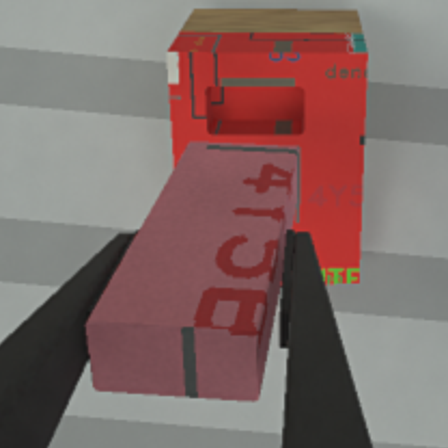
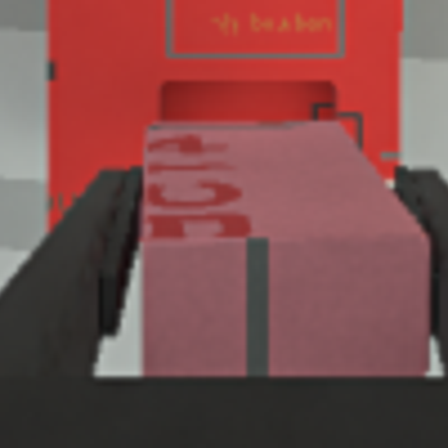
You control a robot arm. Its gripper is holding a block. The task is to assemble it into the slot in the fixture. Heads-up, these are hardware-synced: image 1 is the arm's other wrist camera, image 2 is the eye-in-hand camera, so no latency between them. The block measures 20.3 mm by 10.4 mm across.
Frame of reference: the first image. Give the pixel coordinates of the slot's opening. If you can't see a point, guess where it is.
(255, 111)

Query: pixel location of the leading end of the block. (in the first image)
(244, 168)

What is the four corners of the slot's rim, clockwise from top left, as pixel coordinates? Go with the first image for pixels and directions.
(204, 85), (304, 86), (304, 135), (206, 135)

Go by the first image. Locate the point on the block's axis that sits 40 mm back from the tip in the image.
(180, 343)

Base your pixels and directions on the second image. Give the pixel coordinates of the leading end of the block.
(244, 172)

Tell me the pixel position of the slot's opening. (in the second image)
(247, 129)

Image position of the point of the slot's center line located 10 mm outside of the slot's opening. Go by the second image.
(246, 145)

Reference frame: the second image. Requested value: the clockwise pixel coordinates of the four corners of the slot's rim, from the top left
(158, 80), (337, 80), (337, 177), (158, 177)

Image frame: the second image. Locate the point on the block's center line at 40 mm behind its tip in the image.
(282, 297)

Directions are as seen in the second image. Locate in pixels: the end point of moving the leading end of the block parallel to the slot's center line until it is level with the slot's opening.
(247, 129)

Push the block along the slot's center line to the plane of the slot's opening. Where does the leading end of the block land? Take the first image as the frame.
(255, 110)

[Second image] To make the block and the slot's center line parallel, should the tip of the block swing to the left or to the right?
right

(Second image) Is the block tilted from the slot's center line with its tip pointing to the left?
yes

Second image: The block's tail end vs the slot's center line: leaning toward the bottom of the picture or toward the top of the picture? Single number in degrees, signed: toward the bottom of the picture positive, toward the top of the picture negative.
0

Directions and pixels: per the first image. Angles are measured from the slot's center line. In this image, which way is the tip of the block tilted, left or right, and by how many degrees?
Right, 5 degrees

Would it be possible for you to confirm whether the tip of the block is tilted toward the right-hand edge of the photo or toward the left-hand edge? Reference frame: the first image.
It is tilted toward the right-hand edge.
